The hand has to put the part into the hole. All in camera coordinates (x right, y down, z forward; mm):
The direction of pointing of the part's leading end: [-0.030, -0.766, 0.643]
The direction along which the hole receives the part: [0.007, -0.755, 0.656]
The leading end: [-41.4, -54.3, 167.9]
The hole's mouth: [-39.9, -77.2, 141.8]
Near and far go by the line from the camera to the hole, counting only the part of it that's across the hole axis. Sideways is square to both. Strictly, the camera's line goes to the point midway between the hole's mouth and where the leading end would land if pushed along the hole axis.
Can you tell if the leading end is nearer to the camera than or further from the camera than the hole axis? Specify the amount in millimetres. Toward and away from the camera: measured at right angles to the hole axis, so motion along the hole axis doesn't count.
31 mm further
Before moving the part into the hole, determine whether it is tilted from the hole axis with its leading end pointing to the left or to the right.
left
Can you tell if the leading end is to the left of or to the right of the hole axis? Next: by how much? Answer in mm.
16 mm right
